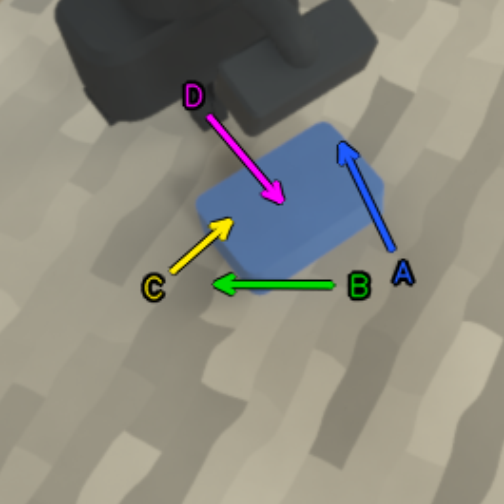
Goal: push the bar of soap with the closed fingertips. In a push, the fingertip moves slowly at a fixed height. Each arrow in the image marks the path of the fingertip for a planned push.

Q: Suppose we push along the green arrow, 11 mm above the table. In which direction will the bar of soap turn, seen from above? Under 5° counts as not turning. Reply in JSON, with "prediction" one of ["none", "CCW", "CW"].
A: {"prediction": "CW"}
